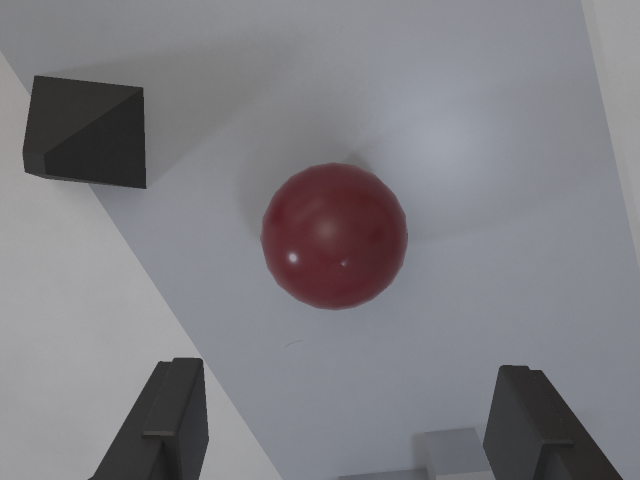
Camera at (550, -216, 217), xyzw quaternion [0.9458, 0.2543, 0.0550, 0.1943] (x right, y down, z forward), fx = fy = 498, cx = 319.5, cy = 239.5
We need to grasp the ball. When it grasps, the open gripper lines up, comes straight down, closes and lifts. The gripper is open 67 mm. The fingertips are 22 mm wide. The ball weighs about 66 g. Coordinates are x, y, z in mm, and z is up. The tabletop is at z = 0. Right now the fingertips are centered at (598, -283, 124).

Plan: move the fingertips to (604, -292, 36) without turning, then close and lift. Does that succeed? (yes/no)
yes
